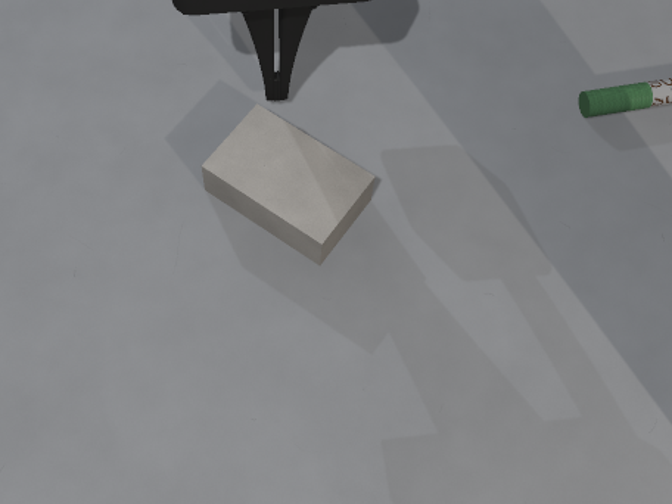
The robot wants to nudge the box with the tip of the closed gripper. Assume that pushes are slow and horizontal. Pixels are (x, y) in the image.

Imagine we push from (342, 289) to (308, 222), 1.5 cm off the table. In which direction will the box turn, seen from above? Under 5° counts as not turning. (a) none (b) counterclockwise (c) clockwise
a
